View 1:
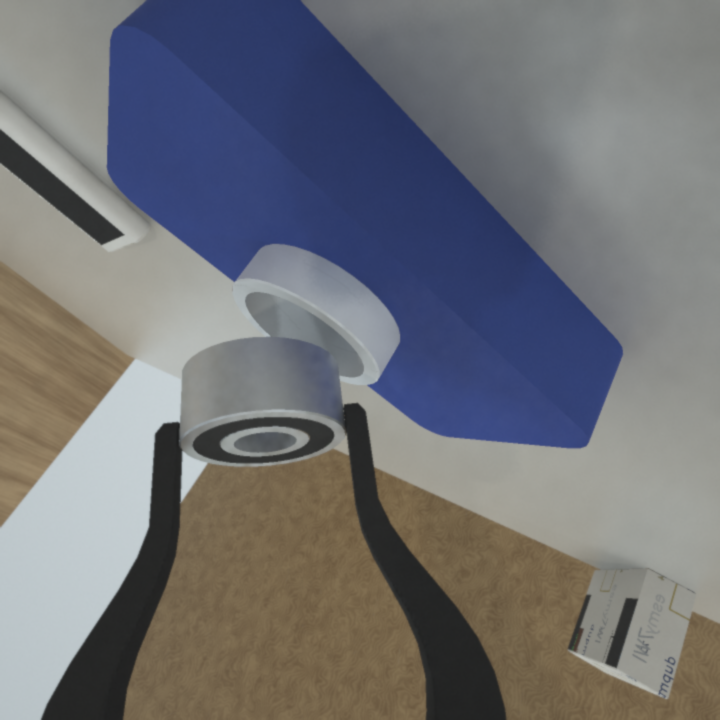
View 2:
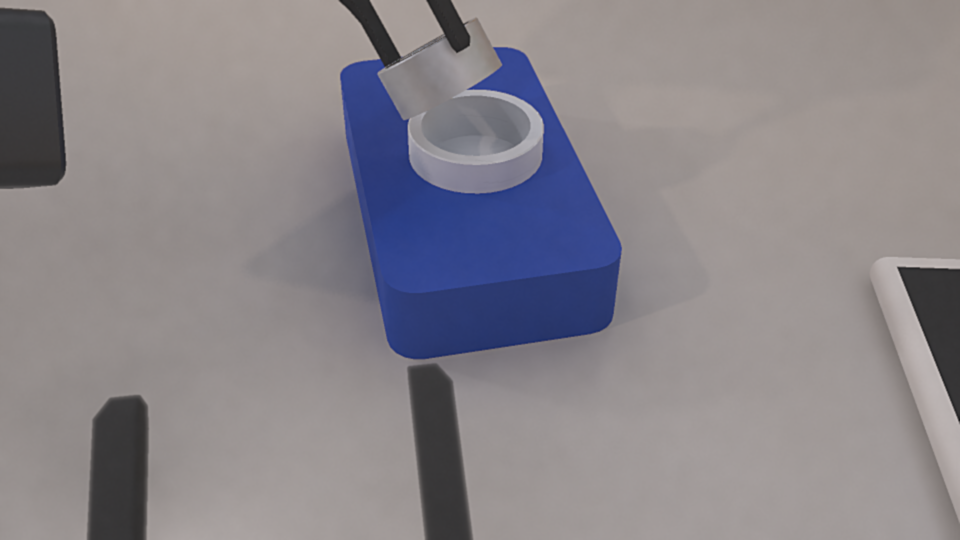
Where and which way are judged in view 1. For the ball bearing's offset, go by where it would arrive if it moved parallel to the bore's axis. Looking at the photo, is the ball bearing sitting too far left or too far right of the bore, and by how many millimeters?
Too far left, 3 mm
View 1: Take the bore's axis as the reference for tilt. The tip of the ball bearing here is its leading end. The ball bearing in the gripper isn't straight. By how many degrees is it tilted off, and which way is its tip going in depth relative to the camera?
19°, tip away from the camera
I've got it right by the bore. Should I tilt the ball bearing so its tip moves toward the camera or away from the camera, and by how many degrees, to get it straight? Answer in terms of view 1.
Tip toward the camera, 19°
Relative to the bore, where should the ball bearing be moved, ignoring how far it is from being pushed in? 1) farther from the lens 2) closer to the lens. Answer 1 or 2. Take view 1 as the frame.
1
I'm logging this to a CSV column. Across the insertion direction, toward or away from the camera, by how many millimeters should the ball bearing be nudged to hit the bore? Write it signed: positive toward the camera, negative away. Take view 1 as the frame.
-8
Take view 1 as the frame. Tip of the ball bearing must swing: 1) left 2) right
2
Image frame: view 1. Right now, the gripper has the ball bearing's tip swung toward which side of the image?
Left
